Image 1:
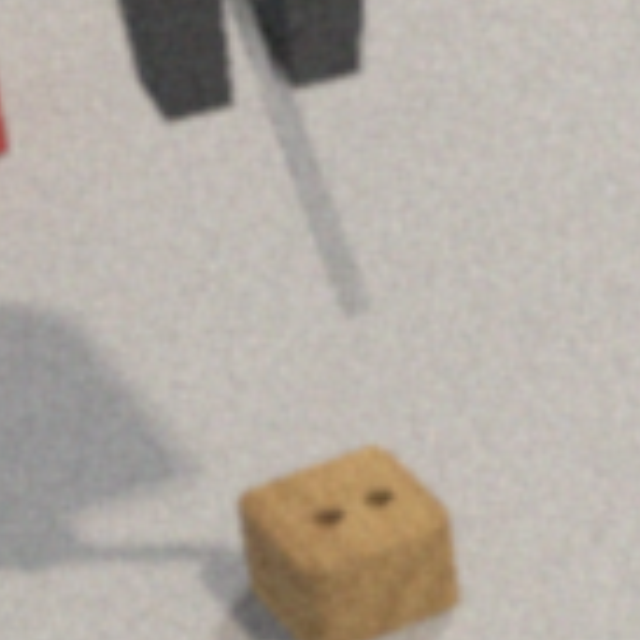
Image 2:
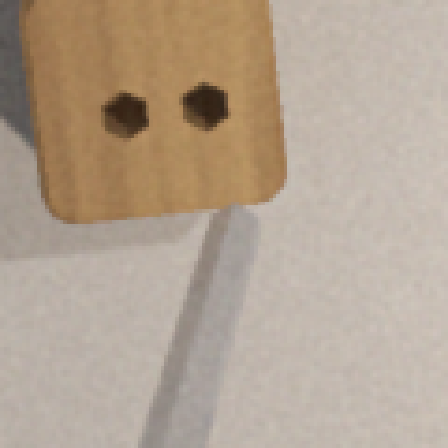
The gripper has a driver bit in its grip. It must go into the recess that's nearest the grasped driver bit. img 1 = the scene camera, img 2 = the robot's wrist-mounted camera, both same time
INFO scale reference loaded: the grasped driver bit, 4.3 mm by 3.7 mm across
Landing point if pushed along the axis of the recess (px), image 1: [382, 500]
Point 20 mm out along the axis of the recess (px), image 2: [220, 169]
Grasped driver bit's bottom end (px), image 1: [356, 308]
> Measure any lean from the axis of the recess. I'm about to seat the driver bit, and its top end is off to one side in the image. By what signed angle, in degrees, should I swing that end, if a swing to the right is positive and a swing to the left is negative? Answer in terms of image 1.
9°
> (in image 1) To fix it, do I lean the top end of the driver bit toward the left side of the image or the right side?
Right side
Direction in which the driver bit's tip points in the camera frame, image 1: [0.16, 0.65, 0.74]
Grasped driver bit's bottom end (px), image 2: [235, 225]
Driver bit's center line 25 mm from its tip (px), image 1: [307, 173]
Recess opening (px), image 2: [205, 106]
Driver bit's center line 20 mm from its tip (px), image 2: [199, 352]
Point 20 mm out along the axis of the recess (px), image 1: [361, 380]
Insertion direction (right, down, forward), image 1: [0.03, 0.80, 0.60]
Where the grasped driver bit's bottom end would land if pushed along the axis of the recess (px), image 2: [209, 114]
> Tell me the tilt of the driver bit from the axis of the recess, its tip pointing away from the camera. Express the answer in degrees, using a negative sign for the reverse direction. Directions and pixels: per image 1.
10
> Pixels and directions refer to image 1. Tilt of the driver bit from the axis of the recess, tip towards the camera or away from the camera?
Away
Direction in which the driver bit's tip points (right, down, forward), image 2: [0.22, -0.25, 0.94]
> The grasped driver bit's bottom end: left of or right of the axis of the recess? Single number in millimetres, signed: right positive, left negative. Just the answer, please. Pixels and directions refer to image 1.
1
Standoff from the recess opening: 32 mm
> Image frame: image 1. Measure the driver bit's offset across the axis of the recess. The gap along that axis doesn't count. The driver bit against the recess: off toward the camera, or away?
toward the camera
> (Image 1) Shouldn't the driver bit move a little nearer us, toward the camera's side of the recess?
No
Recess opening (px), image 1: [377, 498]
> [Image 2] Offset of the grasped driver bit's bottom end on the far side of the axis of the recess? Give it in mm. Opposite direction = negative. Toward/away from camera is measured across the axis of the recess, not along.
1
